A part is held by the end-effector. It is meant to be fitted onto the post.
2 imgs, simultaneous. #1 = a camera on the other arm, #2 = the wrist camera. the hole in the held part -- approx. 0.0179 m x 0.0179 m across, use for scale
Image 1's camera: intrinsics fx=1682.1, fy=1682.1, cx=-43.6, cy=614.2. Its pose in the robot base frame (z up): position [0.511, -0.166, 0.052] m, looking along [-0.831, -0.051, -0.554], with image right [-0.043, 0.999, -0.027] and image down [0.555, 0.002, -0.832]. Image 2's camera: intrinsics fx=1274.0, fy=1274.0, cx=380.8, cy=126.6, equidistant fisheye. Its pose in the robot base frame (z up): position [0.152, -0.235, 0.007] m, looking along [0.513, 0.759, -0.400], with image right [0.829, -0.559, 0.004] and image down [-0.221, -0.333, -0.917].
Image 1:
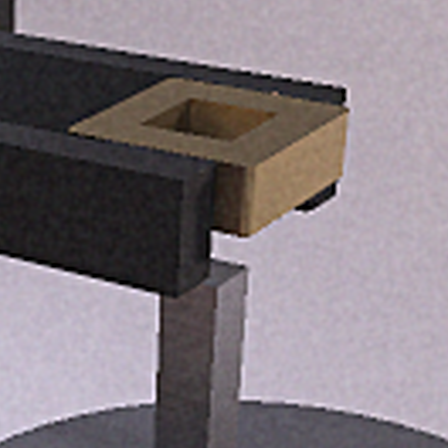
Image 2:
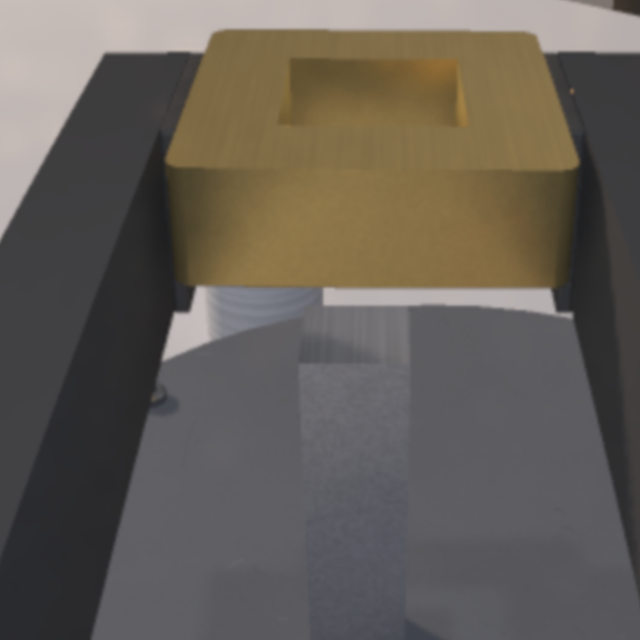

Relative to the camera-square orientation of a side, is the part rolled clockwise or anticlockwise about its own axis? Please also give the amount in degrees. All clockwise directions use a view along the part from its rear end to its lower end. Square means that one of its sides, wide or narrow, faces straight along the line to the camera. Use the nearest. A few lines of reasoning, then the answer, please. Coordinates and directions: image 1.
Across its lower end, its midline runs from (118, 168) to (299, 206)
Square to the camera, that would run from (103, 184) to (310, 189)
So it's rolled about 28° clockwise
Answer: clockwise, 28 degrees
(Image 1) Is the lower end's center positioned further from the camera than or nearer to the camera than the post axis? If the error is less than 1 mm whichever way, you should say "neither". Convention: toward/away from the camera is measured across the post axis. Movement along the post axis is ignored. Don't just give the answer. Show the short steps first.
Image 1: lower end at (205, 187), post at (205, 270)
Image 2: lower end at (372, 199), post at (355, 333)
Let g be the gap along the axis, d the offset away from image 1's camera, and s the offset to the right in image 1
s ≈ -0.7 mm
In image 1 it looks 14.6 mm out along the axis: 0.93 g + 0.38 d = 14.6
In image 2 it looks 1.9 mm across the axis (right is positive): -0.89 d - 0.45 s = 1.9
Solving: g = 16.4 mm, d = -1.8 mm
Answer: nearer
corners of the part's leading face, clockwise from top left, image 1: (63, 198), (169, 141), (345, 175), (248, 239)
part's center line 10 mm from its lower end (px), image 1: (209, 131)
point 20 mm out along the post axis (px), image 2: (354, 168)
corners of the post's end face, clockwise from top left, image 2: (304, 305), (408, 305), (410, 363), (298, 363)
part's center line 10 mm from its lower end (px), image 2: (373, 110)
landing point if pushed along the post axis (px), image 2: (372, 332)
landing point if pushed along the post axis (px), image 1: (201, 273)
